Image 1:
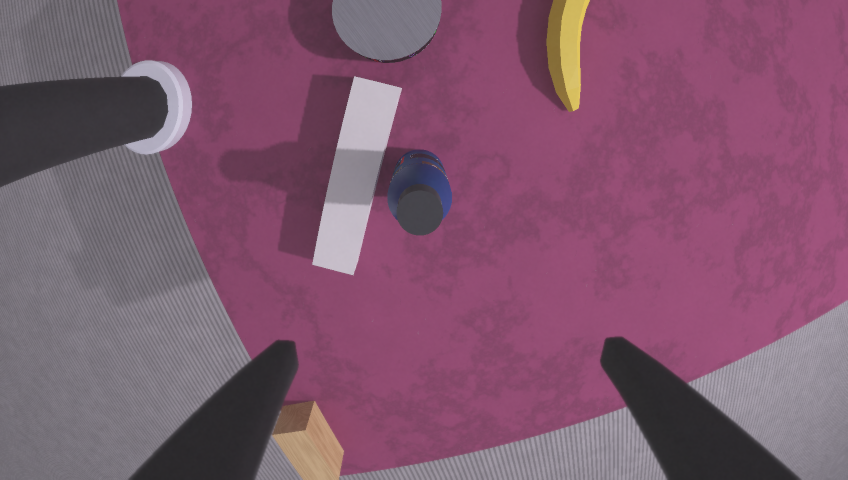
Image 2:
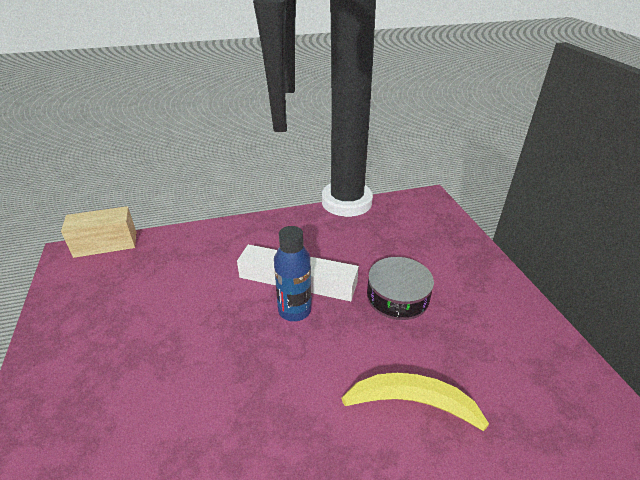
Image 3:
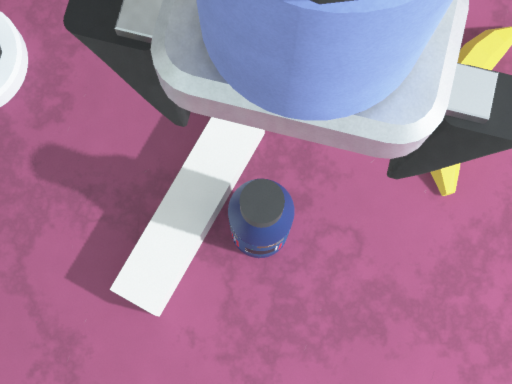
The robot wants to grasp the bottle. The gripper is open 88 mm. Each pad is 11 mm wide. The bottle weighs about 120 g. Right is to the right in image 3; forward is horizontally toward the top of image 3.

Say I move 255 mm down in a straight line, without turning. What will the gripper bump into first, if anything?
The bar
